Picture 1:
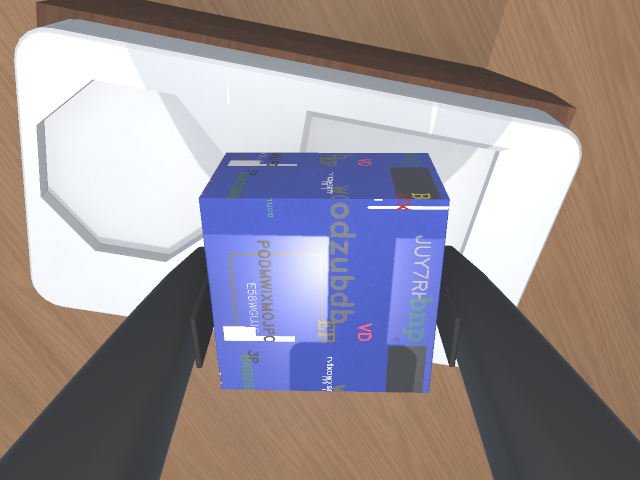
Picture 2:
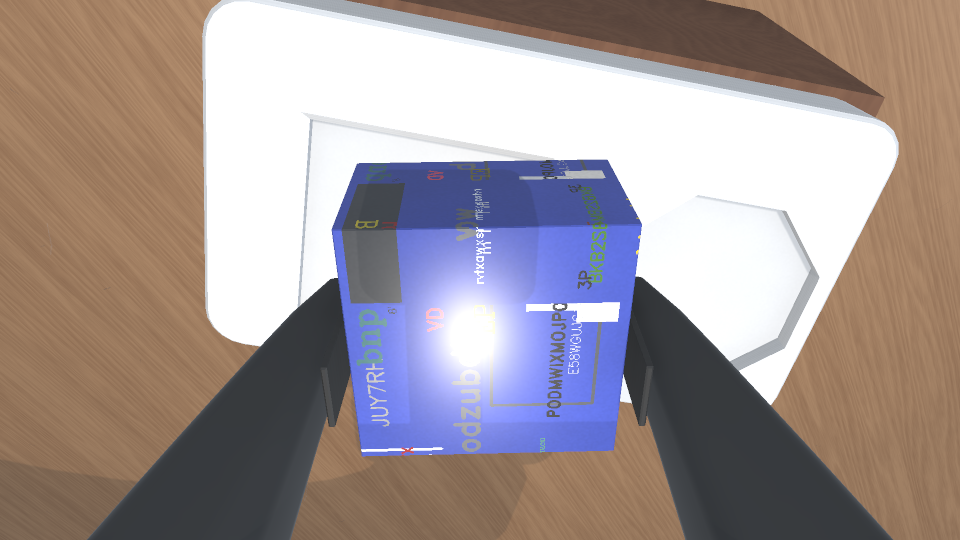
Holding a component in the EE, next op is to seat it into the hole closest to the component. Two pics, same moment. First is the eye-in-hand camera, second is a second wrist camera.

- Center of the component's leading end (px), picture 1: (326, 242)
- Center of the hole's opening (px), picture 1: (384, 222)
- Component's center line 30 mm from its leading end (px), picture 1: (324, 294)
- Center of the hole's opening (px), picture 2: (412, 248)
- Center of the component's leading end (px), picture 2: (483, 269)
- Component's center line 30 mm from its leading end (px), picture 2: (487, 338)
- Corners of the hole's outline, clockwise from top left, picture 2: (308, 121), (545, 164), (498, 354), (295, 322)
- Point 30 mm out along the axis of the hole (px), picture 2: (399, 306)
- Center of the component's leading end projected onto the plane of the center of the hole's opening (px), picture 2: (483, 246)
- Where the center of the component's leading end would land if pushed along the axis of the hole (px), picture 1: (326, 223)
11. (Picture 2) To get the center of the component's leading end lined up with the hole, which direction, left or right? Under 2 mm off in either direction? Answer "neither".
Left
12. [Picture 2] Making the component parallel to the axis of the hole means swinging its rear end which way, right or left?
Left
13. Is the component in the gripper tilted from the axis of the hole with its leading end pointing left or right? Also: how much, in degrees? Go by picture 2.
Left, 1.7°
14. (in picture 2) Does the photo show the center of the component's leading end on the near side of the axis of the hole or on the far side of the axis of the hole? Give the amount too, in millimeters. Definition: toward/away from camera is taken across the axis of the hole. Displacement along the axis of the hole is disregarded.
Near side, 3 mm
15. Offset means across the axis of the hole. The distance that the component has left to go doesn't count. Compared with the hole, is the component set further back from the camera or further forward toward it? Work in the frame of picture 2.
Further forward
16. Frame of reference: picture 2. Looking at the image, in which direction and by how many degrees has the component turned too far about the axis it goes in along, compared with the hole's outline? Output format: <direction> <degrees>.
counterclockwise 11.1
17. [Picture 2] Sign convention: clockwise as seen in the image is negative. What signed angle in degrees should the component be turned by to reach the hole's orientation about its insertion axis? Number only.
-11.1
